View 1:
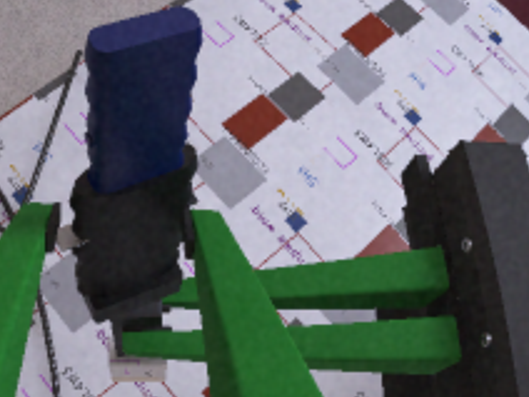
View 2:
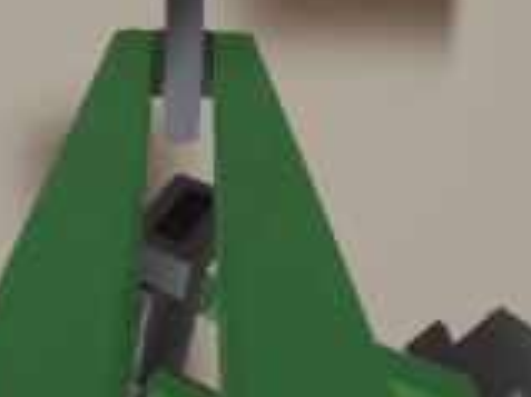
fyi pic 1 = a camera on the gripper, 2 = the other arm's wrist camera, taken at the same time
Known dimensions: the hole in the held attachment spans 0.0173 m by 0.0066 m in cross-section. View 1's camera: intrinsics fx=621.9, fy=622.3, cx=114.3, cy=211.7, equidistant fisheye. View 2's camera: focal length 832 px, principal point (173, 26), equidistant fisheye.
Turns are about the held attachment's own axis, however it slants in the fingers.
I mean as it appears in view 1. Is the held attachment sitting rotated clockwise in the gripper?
No
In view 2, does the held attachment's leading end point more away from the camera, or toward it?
Toward
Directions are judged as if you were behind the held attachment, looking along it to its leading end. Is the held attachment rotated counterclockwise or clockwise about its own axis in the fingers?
Counterclockwise
